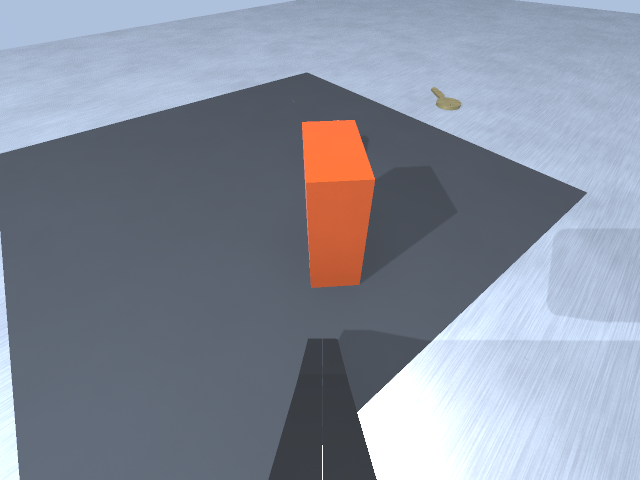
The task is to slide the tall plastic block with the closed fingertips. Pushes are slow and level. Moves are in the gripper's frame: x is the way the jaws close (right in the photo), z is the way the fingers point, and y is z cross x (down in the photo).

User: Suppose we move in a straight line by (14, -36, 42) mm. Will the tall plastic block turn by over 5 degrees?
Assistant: Yes

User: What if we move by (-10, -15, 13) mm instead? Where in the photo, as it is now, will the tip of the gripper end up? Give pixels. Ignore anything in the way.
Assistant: (302, 314)

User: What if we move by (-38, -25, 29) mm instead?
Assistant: (249, 284)

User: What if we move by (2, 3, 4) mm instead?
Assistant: (327, 360)

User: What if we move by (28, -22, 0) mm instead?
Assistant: (388, 308)
